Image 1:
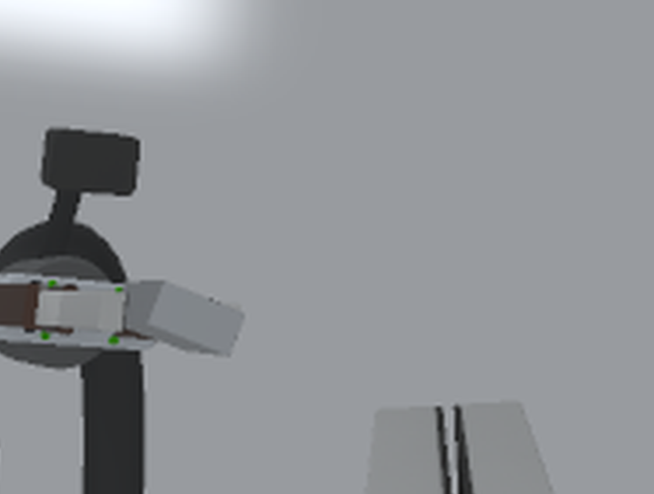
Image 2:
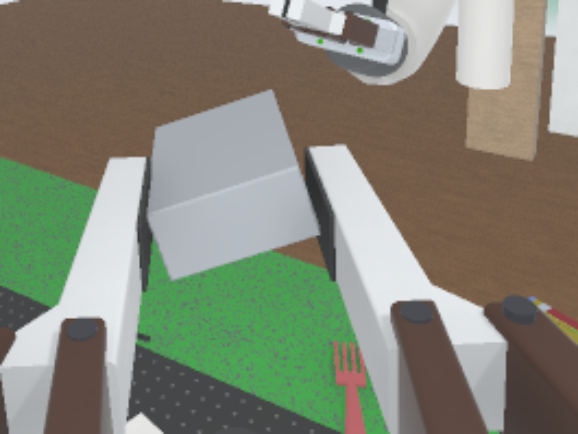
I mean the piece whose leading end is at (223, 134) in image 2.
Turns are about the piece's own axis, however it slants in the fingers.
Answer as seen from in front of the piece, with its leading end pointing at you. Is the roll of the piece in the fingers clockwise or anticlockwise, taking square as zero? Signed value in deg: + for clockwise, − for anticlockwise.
+16
